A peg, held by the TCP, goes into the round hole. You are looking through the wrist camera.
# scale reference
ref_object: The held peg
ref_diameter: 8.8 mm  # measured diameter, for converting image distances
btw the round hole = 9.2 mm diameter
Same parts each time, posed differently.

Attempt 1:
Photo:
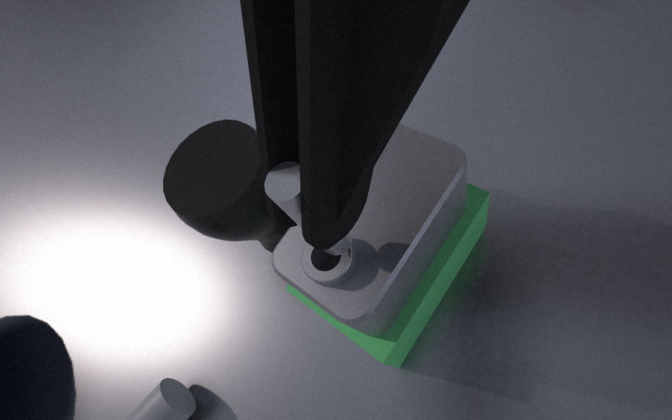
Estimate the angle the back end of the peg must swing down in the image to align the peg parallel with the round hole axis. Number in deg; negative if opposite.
0
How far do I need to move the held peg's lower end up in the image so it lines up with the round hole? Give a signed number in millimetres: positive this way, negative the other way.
-2.6
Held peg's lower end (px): (337, 239)
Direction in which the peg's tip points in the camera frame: [0.30, 0.40, 0.87]

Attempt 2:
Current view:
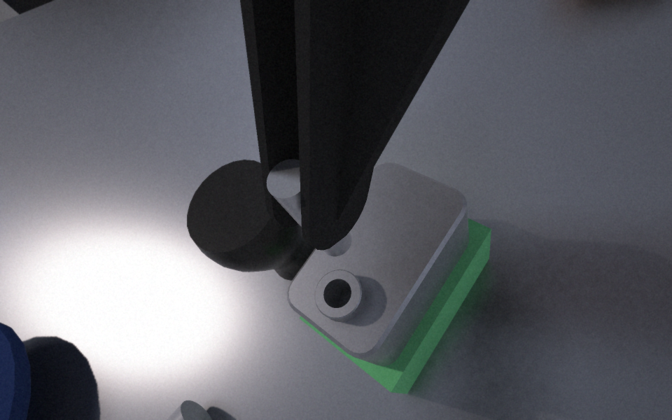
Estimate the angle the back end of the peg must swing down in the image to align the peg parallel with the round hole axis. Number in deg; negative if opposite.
-1
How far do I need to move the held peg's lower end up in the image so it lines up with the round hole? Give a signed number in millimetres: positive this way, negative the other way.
-9.1
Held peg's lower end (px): (336, 241)
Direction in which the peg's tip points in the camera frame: [0.28, 0.43, 0.86]

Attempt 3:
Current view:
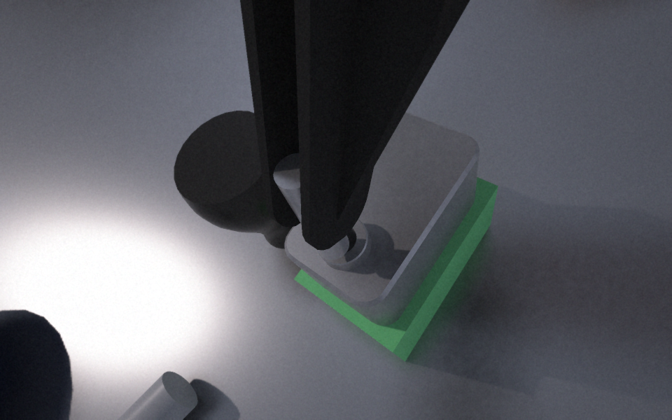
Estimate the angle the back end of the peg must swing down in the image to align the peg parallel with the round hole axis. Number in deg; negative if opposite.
4
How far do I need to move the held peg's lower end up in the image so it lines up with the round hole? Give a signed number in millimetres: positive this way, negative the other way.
3.5
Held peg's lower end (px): (333, 244)
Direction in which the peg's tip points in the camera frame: [0.22, 0.50, 0.84]

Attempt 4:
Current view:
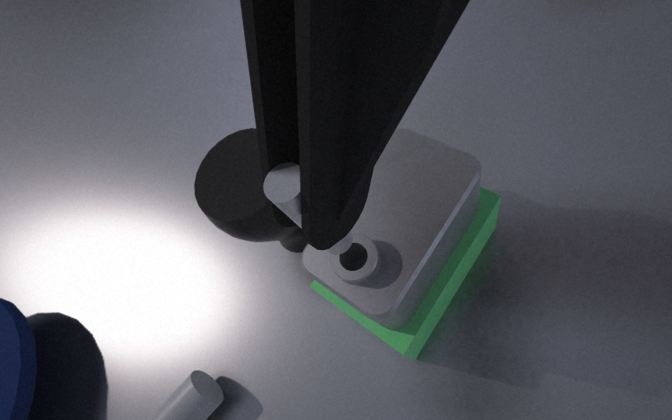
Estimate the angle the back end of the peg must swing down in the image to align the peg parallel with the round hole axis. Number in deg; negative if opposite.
0
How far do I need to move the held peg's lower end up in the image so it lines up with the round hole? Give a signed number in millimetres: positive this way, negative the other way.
0.0
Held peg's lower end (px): (337, 239)
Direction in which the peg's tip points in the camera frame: [0.31, 0.39, 0.87]
